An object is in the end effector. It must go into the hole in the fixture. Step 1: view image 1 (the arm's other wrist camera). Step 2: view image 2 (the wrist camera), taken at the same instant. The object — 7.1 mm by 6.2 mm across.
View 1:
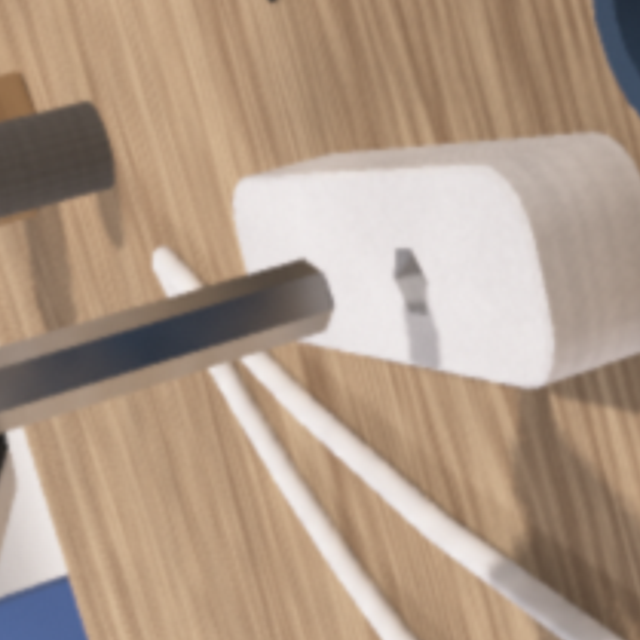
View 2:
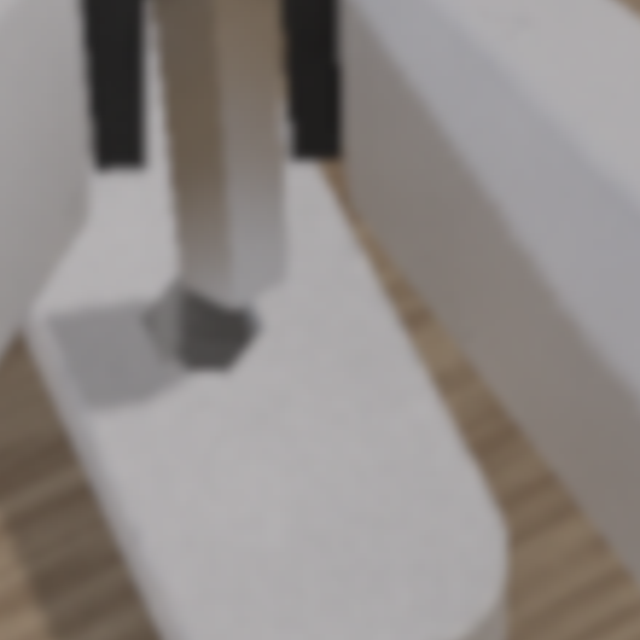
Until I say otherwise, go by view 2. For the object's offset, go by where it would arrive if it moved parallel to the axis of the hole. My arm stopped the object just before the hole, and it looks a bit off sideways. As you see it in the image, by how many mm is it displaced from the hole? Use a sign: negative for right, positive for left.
-2 mm

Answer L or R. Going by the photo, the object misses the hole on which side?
R

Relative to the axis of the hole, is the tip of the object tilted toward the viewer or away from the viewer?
Away

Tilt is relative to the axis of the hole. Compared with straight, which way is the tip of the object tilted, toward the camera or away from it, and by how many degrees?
Away from the camera, 3°
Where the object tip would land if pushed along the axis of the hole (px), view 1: [416, 264]
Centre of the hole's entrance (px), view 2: [202, 322]

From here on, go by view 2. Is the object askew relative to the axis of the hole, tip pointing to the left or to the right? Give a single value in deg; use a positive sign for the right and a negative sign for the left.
-1
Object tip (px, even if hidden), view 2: [233, 257]
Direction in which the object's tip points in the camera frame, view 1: [0.87, -0.30, 0.40]
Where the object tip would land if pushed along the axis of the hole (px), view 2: [244, 340]

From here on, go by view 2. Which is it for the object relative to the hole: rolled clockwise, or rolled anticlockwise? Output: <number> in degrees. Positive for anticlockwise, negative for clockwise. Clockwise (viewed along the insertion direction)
-21

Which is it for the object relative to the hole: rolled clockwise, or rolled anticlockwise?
Clockwise
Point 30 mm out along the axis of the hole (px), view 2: [162, 54]

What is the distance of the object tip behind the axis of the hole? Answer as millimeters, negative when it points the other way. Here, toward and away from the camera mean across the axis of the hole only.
-2

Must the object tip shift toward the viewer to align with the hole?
No
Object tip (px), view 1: [319, 293]
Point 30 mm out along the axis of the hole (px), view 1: [119, 370]
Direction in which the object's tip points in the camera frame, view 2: [0.05, 0.45, 0.89]
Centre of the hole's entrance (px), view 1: [410, 281]
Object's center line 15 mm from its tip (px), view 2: [224, 132]

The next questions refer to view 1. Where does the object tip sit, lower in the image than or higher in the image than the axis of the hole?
Higher
